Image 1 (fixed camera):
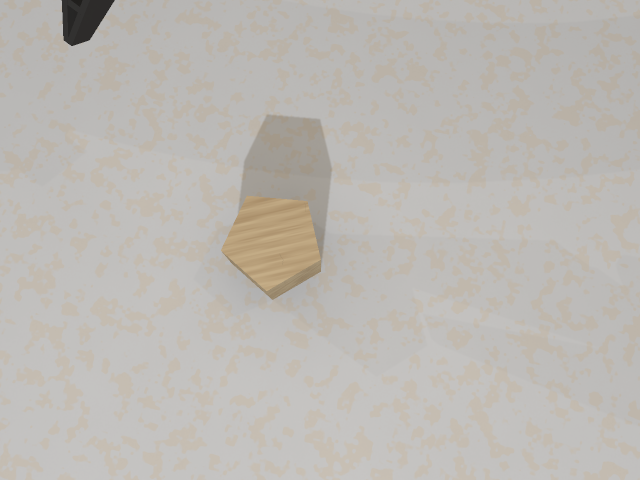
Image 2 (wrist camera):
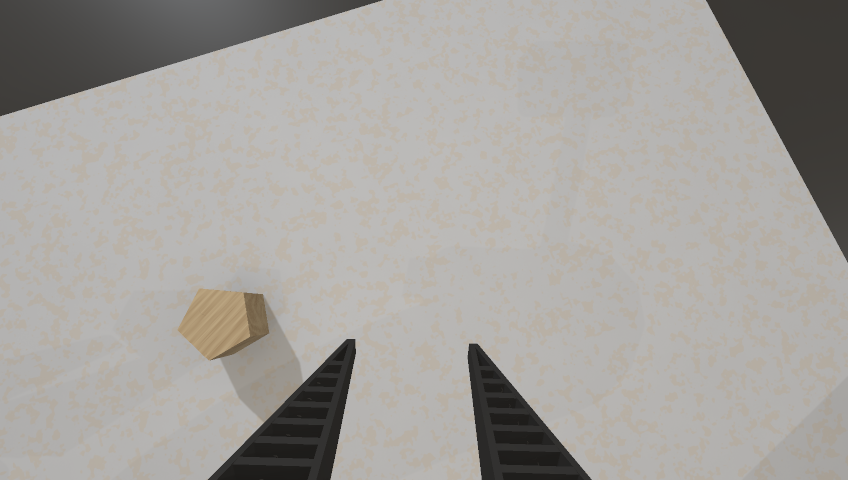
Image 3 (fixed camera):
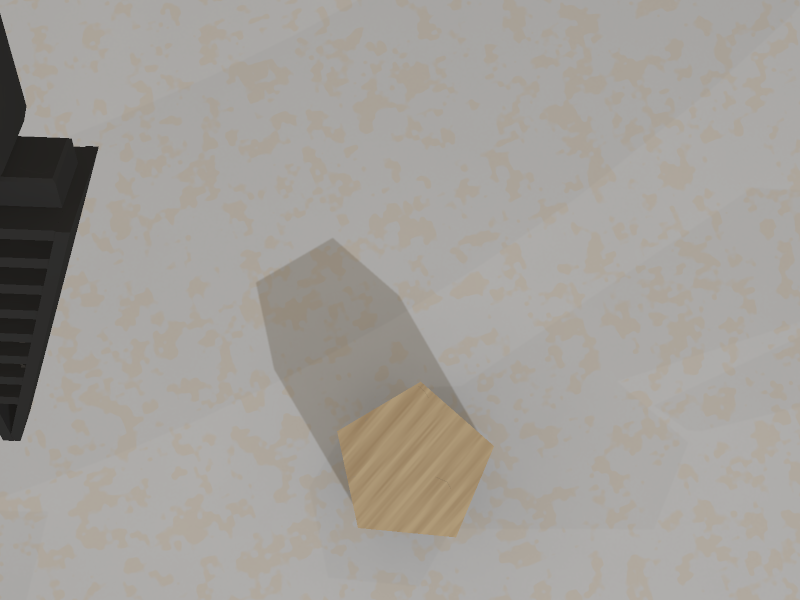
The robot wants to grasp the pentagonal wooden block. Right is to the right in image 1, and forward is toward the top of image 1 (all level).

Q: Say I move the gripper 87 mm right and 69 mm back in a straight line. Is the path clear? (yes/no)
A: yes
